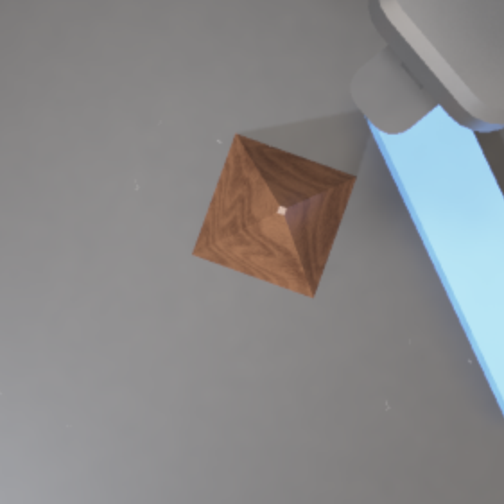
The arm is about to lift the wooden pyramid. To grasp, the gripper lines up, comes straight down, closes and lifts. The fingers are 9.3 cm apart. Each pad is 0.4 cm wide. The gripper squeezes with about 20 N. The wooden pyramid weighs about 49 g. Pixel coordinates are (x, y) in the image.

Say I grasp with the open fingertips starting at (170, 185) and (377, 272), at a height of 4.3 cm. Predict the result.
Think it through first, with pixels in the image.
Way in: clear.
The fingers overlap it by 1.6 cm from their tips.
Width at the pads: 2.2 cm
Once gripped, the pads press on it about 25° from head-on.
Weight: about 49 g
Center of mass: (276, 214), 0.7 cm horizontally from the middle of where it's gripped
The pads can hold that.
Answer: It's held firmly, and lifts cleanly.
